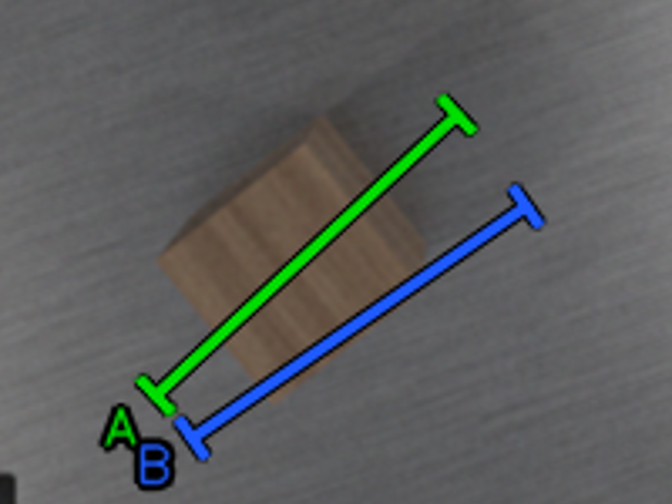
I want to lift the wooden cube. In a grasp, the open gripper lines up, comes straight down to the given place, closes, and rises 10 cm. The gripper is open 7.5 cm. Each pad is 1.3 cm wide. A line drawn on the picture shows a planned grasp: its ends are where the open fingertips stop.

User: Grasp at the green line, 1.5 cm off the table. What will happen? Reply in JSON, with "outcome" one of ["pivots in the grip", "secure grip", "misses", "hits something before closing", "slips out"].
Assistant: {"outcome": "secure grip"}
